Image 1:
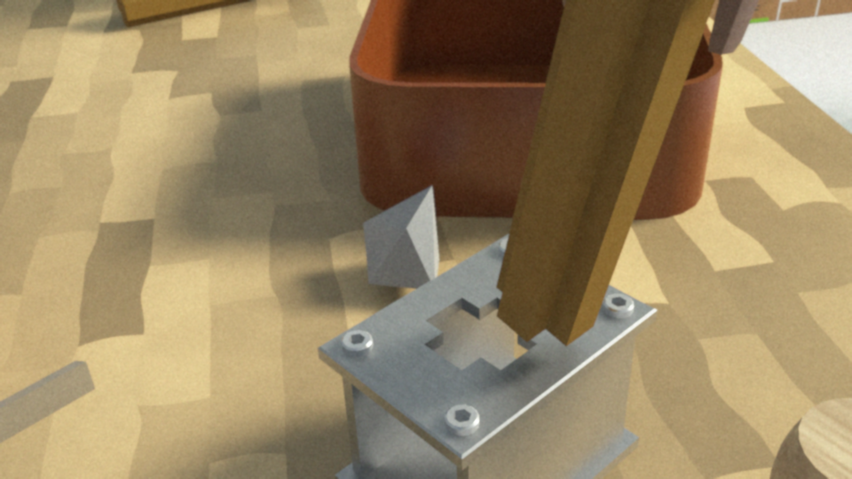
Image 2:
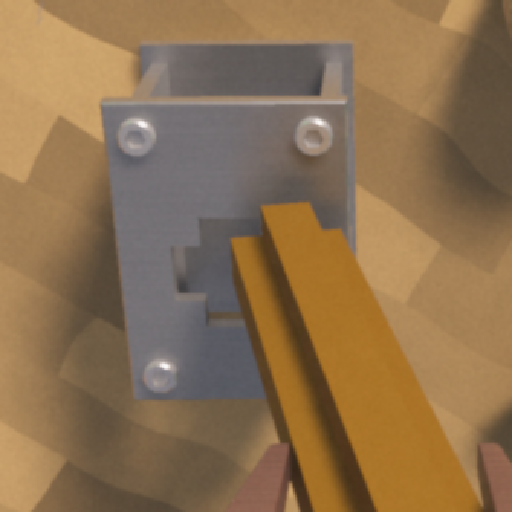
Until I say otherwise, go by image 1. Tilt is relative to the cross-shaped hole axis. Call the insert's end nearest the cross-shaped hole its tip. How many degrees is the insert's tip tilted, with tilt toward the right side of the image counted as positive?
-9°
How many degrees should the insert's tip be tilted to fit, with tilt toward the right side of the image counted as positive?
9°
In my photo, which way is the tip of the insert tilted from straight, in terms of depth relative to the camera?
Away from the camera
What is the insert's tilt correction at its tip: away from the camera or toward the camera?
The tip needs 9° toward the camera.
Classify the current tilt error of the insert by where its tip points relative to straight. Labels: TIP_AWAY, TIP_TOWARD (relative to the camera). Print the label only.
TIP_AWAY
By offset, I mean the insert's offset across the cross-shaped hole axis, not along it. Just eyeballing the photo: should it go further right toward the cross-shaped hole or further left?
It should go further left.
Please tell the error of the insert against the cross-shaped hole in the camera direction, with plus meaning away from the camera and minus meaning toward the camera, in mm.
-1.6 mm
